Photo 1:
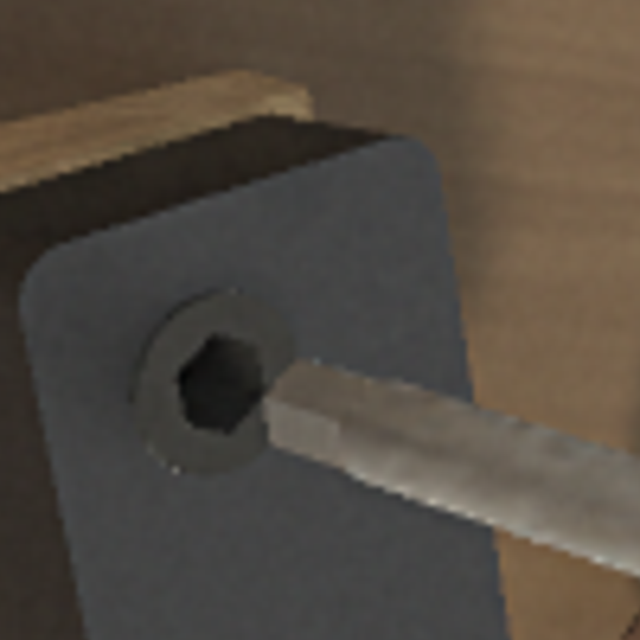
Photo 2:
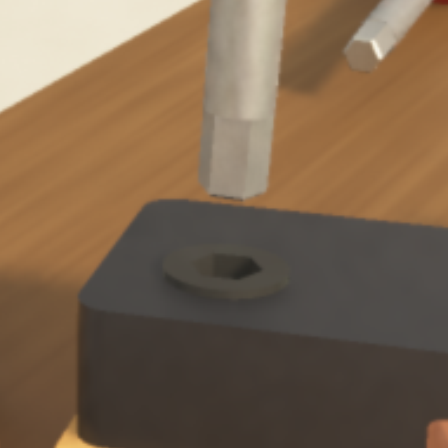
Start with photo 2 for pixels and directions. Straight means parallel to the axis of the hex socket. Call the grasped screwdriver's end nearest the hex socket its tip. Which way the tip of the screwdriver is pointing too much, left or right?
It points too much to the left.

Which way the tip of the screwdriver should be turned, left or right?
It should be turned to the right.

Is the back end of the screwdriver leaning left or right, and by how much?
Right, 2°

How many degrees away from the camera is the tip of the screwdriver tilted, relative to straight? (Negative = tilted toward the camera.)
3°

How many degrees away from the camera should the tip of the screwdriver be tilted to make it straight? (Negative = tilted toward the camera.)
-3°
